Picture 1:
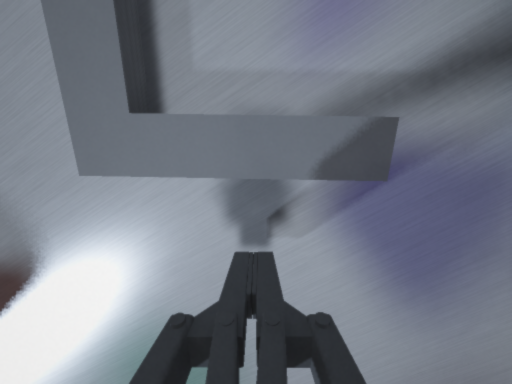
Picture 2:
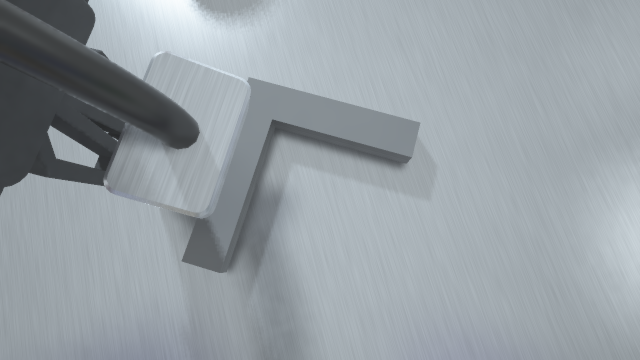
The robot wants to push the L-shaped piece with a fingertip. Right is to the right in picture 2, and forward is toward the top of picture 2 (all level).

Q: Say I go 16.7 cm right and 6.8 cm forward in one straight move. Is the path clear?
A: No
